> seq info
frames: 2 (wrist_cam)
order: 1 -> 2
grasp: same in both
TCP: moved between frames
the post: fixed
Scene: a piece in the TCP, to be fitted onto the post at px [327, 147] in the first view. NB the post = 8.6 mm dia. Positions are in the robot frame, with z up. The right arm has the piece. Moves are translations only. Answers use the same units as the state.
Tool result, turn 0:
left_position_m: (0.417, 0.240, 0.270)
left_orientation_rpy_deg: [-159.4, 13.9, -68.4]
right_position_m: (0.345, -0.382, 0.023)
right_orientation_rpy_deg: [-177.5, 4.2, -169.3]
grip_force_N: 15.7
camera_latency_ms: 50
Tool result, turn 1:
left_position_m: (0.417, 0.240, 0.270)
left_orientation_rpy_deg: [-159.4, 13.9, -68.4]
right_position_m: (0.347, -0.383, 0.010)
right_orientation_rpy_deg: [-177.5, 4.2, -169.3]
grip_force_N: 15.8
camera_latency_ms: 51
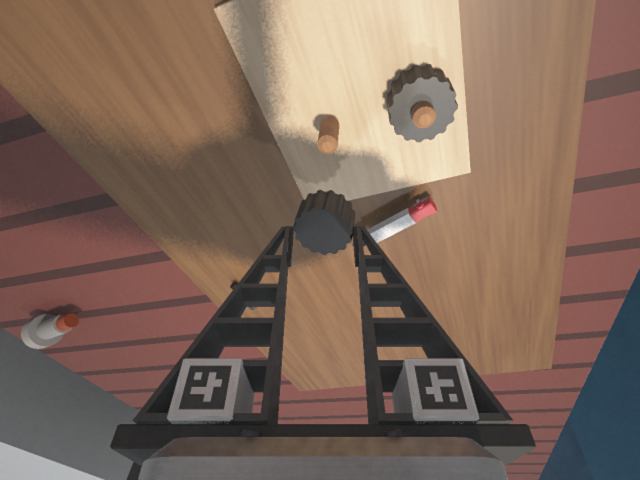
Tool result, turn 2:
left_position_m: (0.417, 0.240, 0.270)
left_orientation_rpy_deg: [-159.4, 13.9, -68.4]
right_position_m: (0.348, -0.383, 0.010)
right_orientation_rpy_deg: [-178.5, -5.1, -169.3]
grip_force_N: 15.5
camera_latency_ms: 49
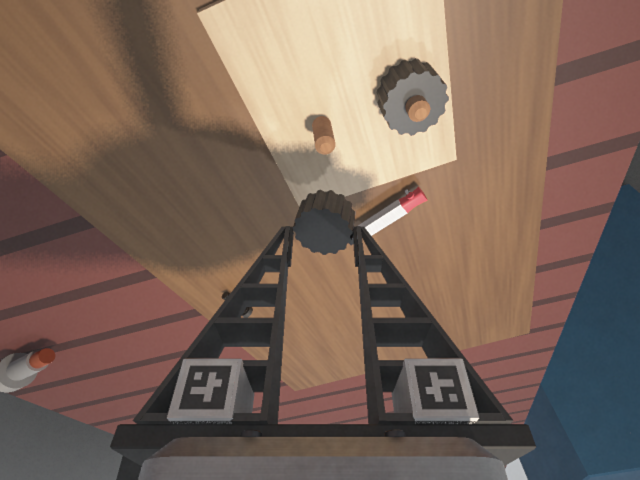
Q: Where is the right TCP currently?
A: (0.348, -0.383, 0.010)

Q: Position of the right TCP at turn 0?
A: (0.345, -0.382, 0.023)

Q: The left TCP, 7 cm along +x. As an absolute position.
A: (0.487, 0.240, 0.270)
